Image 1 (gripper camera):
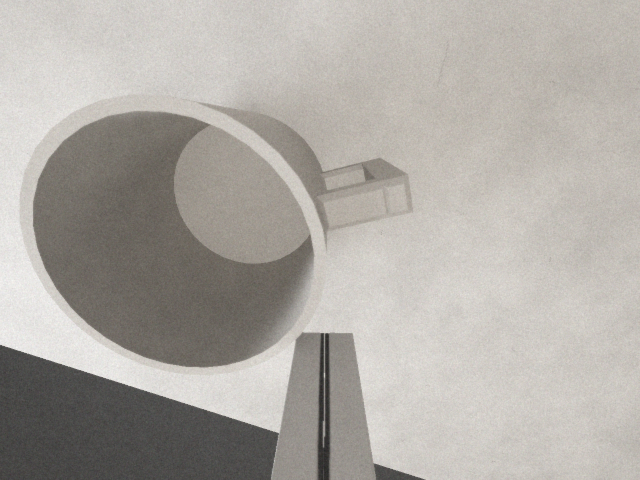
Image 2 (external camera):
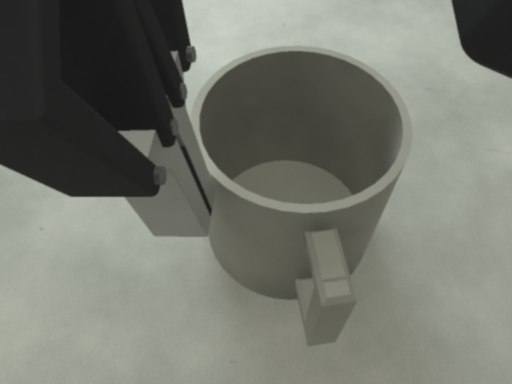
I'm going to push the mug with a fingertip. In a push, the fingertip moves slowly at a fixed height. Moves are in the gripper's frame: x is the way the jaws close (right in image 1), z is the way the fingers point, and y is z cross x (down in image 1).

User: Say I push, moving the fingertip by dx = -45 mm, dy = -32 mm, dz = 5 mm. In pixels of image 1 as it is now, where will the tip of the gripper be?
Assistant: (184, 268)

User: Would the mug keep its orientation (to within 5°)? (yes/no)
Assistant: no
